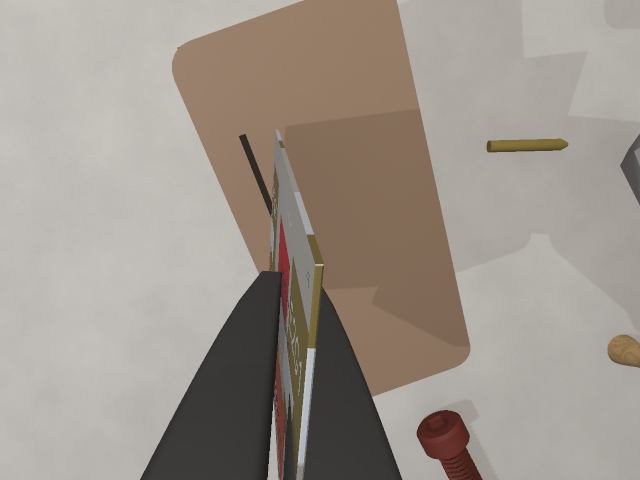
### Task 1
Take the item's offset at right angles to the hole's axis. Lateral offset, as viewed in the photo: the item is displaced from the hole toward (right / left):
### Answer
Left

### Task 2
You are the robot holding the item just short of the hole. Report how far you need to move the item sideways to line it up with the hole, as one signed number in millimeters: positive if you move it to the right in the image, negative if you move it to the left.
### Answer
+0.9 mm

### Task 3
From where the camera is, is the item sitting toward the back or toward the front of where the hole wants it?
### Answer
front

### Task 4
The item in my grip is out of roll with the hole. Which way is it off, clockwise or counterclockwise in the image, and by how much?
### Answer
Clockwise, by 23°.
